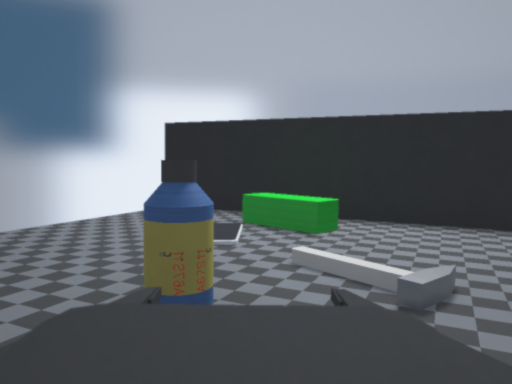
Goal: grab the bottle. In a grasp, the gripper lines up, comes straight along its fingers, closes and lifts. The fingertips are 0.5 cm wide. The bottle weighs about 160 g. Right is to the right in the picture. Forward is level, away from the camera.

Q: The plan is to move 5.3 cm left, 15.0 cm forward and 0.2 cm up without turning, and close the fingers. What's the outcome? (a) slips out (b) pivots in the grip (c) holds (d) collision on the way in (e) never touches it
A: c
